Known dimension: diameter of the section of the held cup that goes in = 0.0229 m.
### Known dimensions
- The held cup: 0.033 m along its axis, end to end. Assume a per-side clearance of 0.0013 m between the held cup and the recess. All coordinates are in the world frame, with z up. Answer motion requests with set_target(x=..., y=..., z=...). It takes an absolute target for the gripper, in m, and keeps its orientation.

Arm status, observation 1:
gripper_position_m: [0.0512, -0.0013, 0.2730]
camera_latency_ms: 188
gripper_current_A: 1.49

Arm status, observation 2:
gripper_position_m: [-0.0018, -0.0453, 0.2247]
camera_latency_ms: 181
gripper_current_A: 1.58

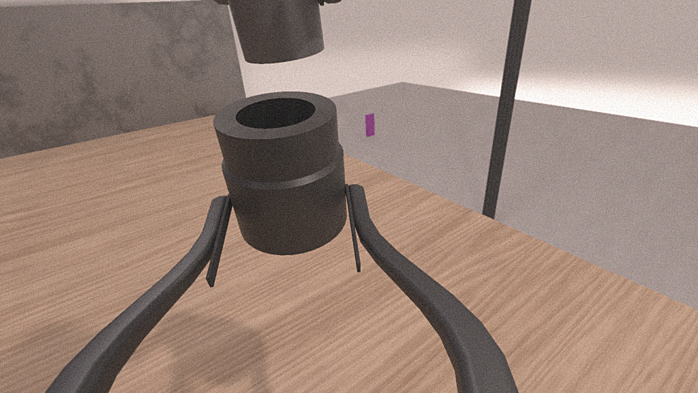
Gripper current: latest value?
1.58 A
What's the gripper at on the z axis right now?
0.2247 m
